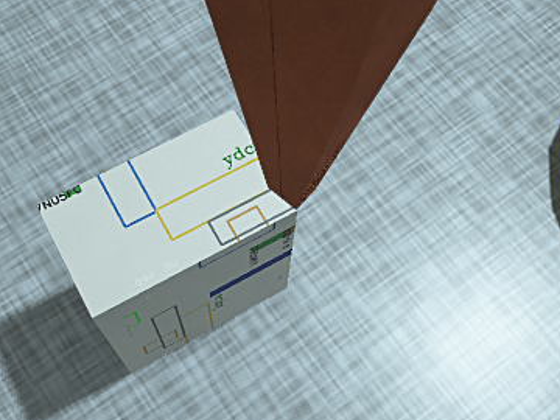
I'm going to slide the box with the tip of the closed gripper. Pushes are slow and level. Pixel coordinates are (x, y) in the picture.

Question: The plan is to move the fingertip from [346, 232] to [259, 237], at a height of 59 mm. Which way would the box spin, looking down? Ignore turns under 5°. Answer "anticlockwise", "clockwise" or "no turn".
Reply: no turn

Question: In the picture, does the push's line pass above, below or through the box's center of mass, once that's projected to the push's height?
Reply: Through it

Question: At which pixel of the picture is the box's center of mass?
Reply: [177, 252]

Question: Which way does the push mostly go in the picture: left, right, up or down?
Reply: left
